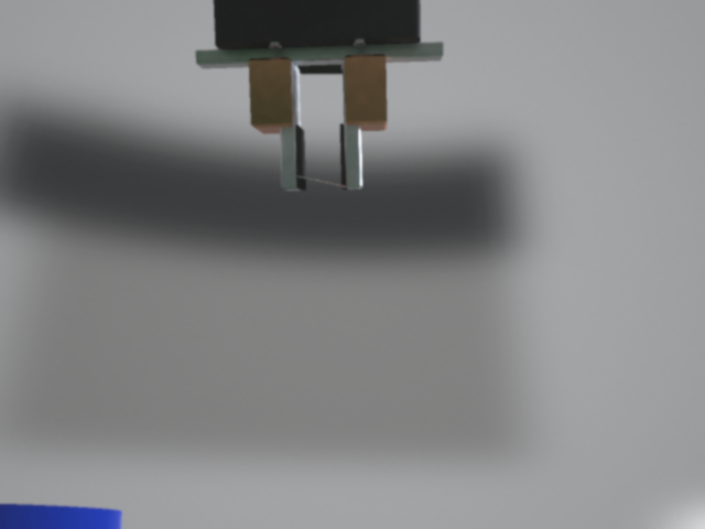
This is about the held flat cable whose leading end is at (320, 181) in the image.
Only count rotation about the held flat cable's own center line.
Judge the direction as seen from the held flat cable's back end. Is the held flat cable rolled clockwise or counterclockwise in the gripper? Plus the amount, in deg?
Counterclockwise, 14°
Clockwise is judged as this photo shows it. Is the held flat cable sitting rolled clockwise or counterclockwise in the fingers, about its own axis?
Clockwise
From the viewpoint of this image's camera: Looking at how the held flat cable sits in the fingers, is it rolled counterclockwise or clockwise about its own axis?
Clockwise
